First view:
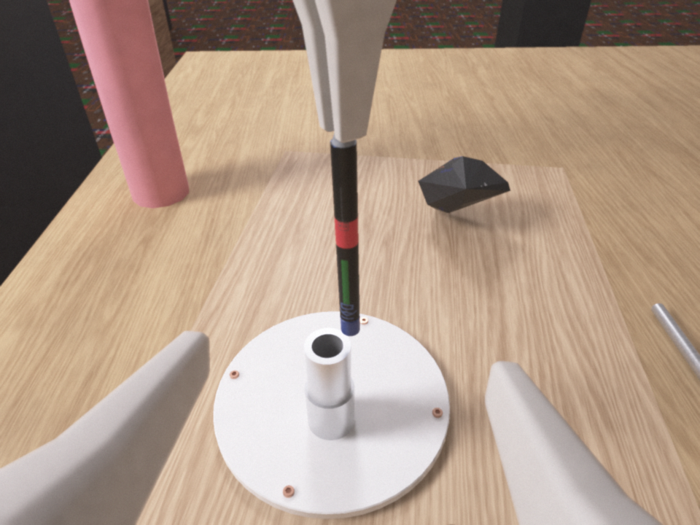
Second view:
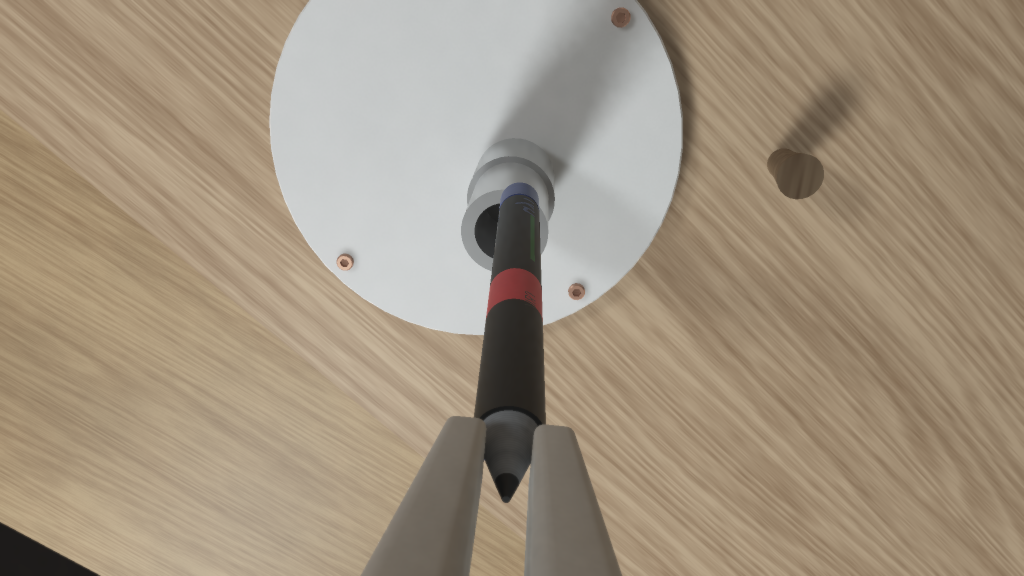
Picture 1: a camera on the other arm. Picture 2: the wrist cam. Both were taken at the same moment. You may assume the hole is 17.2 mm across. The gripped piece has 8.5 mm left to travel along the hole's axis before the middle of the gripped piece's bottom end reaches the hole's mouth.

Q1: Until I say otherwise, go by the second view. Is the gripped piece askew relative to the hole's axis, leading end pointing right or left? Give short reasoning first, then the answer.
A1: Leading end at x=519, y=199
50 mm back along its center line: x=516, y=271
If it were straight, that would be at x=510, y=261
The difference has a component of 7.5 px right
At about 4.8 px/mm, that's 7.5 / 4.8 = 1.6 mm
Its rear end leans asin(1.6 / 50) = 2° that way, so its leading end points left
Answer: Left
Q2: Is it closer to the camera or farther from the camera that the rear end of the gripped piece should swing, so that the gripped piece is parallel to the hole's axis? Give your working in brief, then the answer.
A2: If it were straight, the gripped piece would be seen about 15° from end-on
It's seen about 17° from end-on
Its rear end leans 17 - 15 = 2° farther from the camera, so its leading end points closer to the camera
Answer: Closer
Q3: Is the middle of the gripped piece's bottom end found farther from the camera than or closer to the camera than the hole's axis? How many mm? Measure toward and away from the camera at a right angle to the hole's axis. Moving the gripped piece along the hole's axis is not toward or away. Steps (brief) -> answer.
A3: The second view: leading end at x=519, y=199, hole at x=504, y=232
The first view: leading end at x=350, y=330, hole at x=327, y=345
Let g be the gap along the axis, d the offset away from the second view's camera, and s the offset to the right in the second view
s ≈ 2.7 mm
In the second view it looks -9.3 mm out along the axis: 0.3 g + 0.95 d - 0.02 s = -9.3
In the first view it looks 7.3 mm out along the axis: 0.66 g - 0.29 d - 0.7 s = 7.3
Solving: g = 8.5 mm, d = -12.4 mm
Answer: Closer, 12.4 mm
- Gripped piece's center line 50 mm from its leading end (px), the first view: x=347, y=259
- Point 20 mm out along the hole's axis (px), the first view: x=326, y=319
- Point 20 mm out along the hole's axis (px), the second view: x=500, y=255
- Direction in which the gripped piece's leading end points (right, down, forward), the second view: [0.03, -0.40, 0.92]
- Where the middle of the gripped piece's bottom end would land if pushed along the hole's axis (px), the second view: x=521, y=192
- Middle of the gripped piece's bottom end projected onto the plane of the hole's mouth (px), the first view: x=350, y=341
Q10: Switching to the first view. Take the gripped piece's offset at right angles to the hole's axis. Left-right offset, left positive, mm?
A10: -12.4 mm
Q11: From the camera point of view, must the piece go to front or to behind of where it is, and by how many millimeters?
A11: To front, 2.7 mm
